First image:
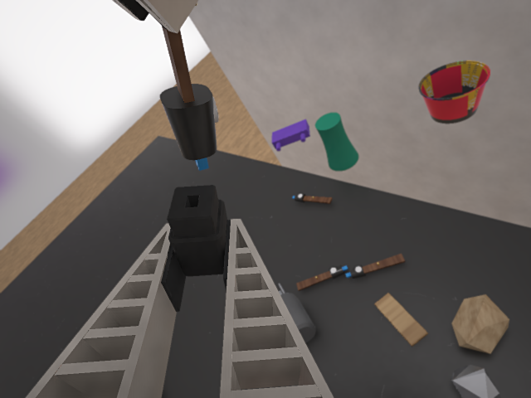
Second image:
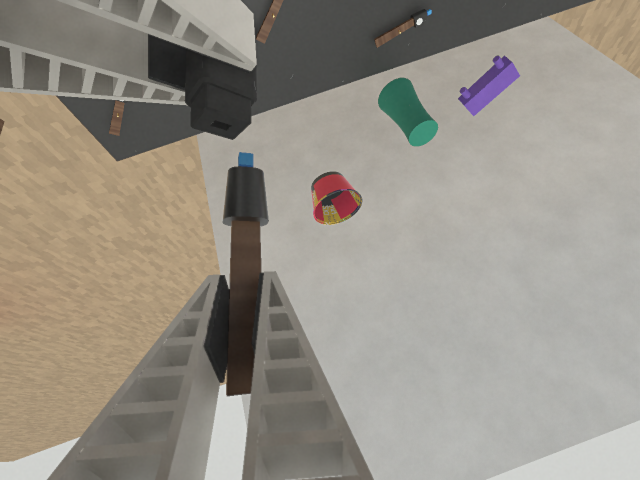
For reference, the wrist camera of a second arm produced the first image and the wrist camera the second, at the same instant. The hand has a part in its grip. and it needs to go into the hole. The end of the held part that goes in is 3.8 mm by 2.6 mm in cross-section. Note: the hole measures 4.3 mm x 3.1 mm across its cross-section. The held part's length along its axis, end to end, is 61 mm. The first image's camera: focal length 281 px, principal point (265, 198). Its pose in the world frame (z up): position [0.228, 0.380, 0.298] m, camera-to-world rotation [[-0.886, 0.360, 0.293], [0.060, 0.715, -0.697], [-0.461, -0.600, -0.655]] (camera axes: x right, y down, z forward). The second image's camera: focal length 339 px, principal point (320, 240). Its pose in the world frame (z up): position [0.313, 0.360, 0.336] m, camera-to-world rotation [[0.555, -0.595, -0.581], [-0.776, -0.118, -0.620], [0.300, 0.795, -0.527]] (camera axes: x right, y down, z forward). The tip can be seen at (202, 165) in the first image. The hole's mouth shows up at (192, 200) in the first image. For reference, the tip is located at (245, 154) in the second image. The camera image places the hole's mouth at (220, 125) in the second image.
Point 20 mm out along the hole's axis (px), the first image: (171, 131)
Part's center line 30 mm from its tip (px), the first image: (173, 40)
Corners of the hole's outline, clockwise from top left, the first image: (187, 195), (199, 194), (197, 206), (184, 207)
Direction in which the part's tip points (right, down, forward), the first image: [0.03, 0.71, 0.70]
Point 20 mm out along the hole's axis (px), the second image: (220, 200)
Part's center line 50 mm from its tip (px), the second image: (245, 343)
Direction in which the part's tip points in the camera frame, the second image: [-0.04, -0.98, 0.20]
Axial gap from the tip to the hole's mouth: 4.7 mm
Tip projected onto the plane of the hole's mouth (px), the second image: (245, 139)
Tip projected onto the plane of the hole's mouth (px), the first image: (205, 179)

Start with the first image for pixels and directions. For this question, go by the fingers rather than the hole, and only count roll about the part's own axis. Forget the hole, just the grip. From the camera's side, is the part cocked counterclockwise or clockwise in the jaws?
clockwise

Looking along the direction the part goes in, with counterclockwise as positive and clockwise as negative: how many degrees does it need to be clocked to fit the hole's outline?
-20°

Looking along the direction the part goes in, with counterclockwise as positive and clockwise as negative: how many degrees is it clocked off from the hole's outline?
20°

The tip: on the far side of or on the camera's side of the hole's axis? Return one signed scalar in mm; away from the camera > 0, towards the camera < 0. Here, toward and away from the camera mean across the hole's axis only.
7.3

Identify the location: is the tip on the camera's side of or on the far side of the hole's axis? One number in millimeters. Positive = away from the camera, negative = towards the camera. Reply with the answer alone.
7.3

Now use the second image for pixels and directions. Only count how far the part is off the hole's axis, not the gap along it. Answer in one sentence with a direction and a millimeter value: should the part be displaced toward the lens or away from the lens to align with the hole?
It should be displaced 6.0 mm toward the lens.

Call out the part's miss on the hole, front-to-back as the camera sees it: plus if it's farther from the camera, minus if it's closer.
+6.0 mm

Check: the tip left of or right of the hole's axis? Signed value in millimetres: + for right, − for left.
6.4

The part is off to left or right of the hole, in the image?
Right
